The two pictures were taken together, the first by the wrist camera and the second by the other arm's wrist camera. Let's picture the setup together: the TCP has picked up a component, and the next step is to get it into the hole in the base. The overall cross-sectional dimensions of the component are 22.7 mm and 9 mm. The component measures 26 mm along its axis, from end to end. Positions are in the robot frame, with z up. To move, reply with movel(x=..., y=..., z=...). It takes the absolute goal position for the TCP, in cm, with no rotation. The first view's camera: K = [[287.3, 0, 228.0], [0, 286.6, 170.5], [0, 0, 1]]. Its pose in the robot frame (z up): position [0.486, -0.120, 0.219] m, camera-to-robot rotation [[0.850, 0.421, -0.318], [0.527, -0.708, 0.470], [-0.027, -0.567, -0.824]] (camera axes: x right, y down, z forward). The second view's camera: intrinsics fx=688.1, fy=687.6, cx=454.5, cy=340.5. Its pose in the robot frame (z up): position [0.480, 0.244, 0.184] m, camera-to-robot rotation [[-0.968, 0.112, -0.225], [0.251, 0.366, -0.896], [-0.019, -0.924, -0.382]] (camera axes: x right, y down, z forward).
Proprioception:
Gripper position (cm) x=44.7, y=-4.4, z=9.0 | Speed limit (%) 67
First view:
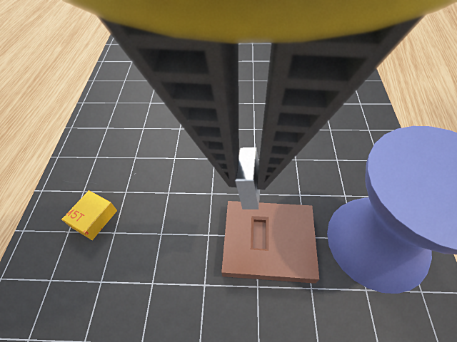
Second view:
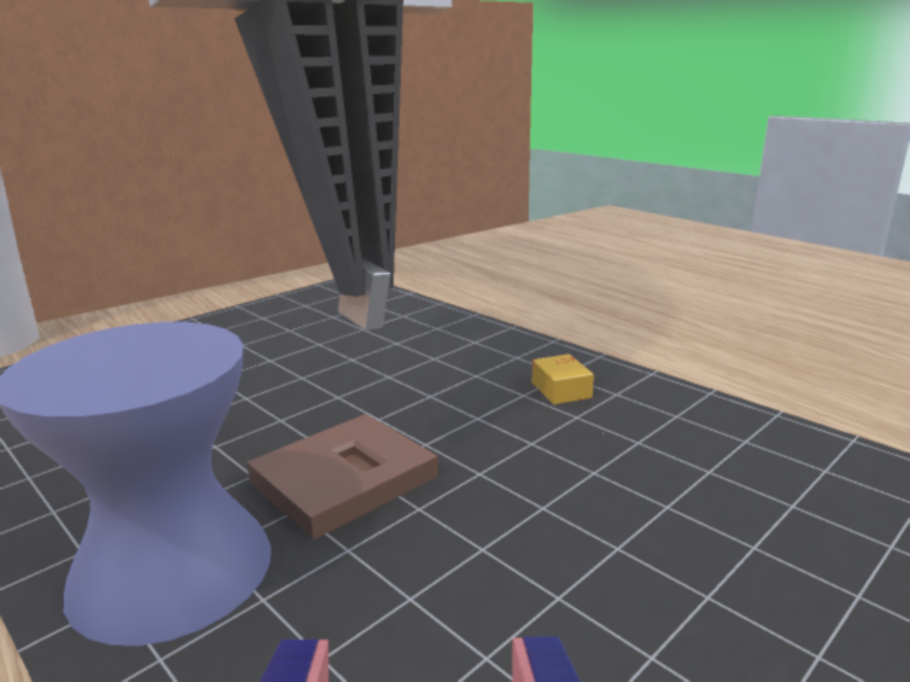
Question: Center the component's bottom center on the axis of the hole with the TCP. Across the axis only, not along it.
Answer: movel(x=45.3, y=-3.7, z=9.0)
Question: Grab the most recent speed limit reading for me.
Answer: 67%
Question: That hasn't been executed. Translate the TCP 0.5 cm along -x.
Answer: movel(x=44.2, y=-4.4, z=9.0)
